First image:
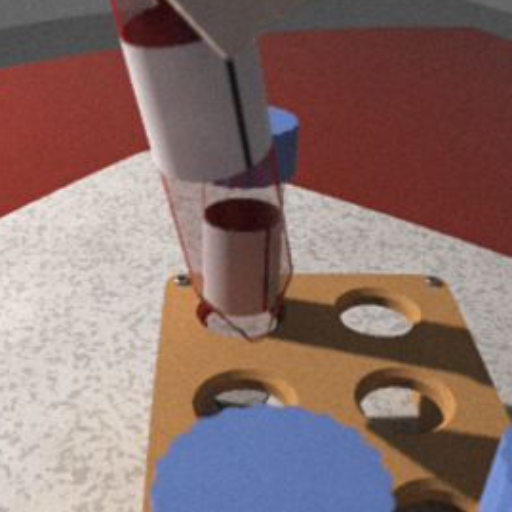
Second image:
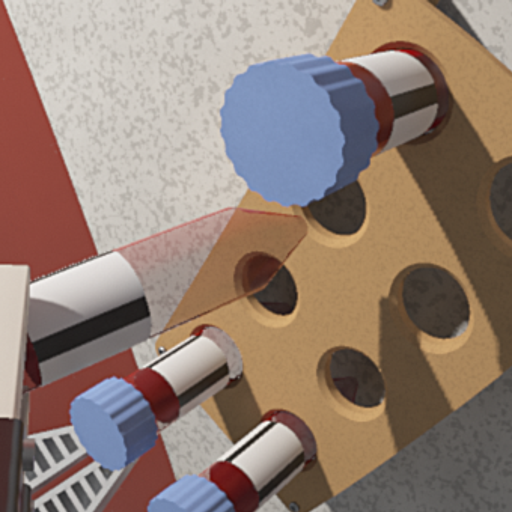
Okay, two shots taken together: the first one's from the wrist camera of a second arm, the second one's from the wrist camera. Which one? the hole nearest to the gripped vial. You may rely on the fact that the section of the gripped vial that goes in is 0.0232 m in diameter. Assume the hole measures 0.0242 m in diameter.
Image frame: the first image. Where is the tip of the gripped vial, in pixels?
(256, 334)
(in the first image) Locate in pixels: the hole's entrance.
(245, 401)
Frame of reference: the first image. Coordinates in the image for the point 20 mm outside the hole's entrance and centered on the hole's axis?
(245, 340)
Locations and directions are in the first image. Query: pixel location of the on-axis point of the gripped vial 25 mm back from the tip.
(239, 260)
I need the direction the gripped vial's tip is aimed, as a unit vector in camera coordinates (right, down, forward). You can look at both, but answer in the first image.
[0.09, 0.59, 0.80]
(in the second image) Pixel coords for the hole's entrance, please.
(328, 203)
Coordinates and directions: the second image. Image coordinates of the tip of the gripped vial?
(301, 225)
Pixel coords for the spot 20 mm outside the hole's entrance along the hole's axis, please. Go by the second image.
(293, 222)
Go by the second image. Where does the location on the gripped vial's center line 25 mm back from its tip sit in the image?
(229, 254)
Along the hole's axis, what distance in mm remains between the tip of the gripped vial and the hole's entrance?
20.9 mm
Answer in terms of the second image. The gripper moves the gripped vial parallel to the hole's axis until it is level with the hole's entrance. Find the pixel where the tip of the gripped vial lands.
(337, 205)
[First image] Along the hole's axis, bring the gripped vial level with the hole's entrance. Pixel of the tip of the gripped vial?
(255, 397)
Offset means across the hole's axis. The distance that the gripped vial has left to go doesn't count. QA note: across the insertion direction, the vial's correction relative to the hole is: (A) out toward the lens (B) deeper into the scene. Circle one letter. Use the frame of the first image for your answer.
A
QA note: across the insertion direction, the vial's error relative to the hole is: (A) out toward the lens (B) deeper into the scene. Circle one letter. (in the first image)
B
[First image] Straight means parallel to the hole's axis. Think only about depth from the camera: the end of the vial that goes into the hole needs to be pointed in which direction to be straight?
Toward the camera
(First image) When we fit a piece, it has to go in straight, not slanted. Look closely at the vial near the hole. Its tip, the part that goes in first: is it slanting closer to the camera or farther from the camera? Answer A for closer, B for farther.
B
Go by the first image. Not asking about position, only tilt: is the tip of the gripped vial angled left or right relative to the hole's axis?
Right
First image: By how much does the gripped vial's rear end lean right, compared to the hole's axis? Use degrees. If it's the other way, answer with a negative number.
-10.0
